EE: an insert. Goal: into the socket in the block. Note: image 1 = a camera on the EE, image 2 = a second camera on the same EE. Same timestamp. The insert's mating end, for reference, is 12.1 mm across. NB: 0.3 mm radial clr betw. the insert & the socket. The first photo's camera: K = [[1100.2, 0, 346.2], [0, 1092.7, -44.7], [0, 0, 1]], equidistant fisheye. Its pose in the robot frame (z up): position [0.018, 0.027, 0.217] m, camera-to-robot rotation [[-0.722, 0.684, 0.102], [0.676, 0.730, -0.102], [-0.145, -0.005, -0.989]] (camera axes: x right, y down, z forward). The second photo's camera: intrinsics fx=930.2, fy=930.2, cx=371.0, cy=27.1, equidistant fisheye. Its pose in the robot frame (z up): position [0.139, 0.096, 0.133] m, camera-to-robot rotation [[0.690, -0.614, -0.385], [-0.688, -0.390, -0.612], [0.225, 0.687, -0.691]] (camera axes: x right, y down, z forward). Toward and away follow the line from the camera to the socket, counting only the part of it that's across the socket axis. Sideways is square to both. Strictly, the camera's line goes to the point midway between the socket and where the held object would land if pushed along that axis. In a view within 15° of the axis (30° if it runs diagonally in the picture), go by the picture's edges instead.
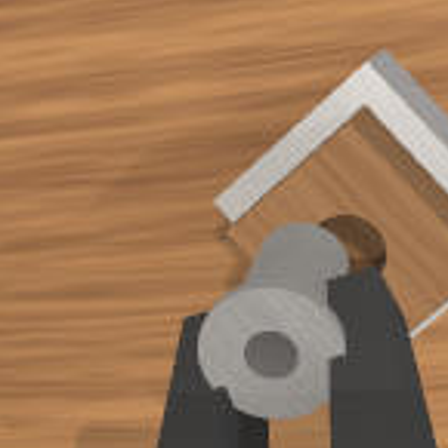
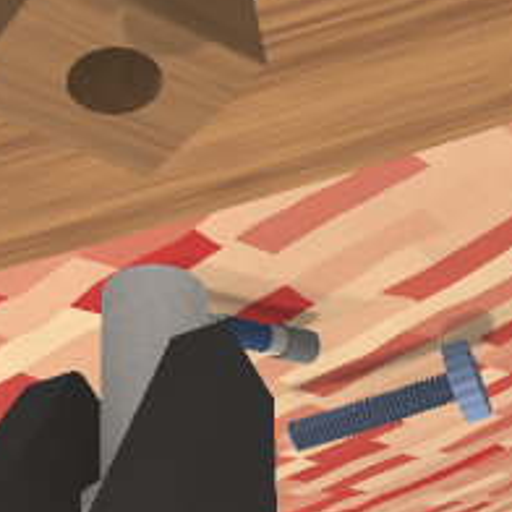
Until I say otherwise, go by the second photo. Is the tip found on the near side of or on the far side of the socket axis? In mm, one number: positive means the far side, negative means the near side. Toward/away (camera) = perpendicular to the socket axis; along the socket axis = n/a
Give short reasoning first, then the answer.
The second photo: tip at (154, 295), socket at (114, 82)
The first photo: tip at (302, 264), socket at (346, 252)
Let g be the gap along the axis, d the offset away from the second photo's camera, and s the offset to the right in the second photo
s ≈ 2.7 mm
In the second photo it looks 24.6 mm out along the axis: 0.73 g + 0.69 d - 0.01 s = 24.6
In the first photo it looks 4.2 mm out along the axis: 0.3 g - 0.91 d + 0.28 s = 4.2
Solving: g = 28.4 mm, d = 5.6 mm
Answer: 5.6
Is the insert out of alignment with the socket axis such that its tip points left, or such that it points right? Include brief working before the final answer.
Tip at (154, 295)
10 mm back along its center line: (156, 370)
If it were straight, that would be at (163, 373)
The difference has a component of 6.9 px left
At about 9.15 px/mm, that's 6.9 / 9.15 = 0.8 mm
Its tail end leans asin(0.8 / 10) = 5° that way, so its tip points right
Answer: right
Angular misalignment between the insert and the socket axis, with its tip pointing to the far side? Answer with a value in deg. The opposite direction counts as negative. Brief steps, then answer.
If it were straight, the insert would be seen about 60° from end-on
It's seen about 55° from end-on
Its tail end leans 60 - 55 = 5° to the near side, so its tip points to the far side
Answer: 5
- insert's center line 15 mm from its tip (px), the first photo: (287, 309)
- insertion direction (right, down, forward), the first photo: [0.14, 0.00, 0.99]
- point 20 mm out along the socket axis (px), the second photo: (122, 208)
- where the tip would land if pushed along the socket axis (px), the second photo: (137, 109)
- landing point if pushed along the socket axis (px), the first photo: (336, 215)
